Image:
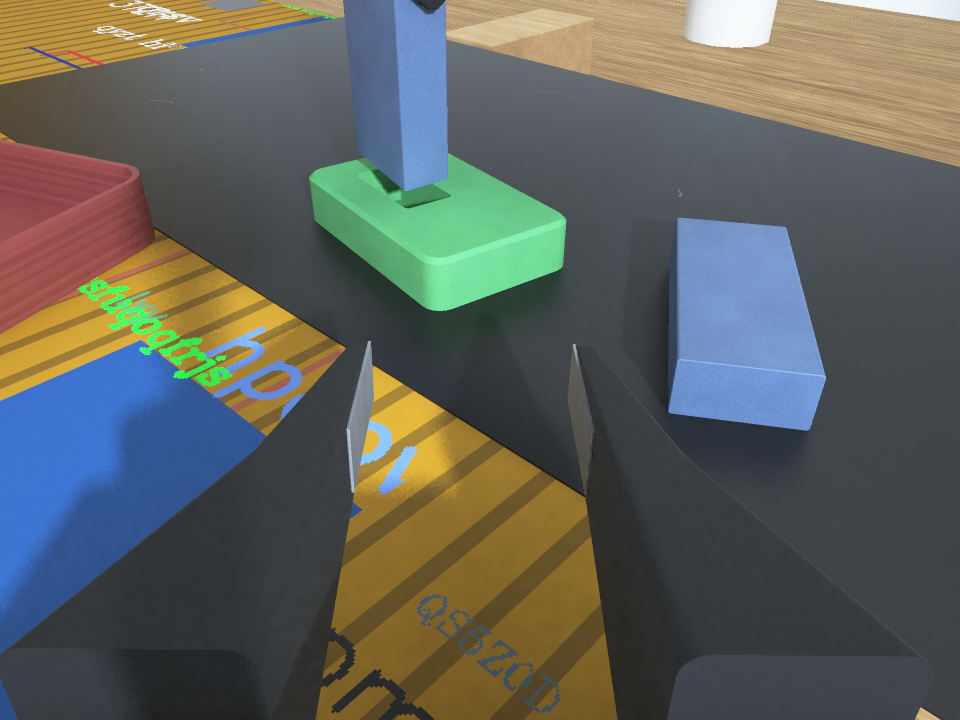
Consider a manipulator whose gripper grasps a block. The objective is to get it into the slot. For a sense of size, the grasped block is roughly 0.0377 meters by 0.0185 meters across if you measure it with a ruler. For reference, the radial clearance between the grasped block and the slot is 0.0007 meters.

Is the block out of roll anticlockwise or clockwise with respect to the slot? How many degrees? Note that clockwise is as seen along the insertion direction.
clockwise, 2°

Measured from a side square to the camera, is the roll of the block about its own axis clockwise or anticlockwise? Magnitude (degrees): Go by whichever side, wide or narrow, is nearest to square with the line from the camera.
anticlockwise, 28°

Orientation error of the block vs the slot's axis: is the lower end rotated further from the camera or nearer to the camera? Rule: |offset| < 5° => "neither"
further

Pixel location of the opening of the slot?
(402, 185)

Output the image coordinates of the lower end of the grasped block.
(401, 164)

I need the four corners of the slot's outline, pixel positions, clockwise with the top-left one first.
(354, 174), (398, 163), (452, 196), (406, 209)

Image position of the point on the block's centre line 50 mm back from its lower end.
(393, 27)

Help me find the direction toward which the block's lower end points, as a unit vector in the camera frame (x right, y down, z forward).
[-0.01, 0.75, 0.66]

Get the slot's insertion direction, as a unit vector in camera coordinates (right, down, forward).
[-0.01, 0.82, 0.58]

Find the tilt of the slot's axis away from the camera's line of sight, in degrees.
67°

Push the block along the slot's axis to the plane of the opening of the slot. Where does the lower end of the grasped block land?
(402, 185)
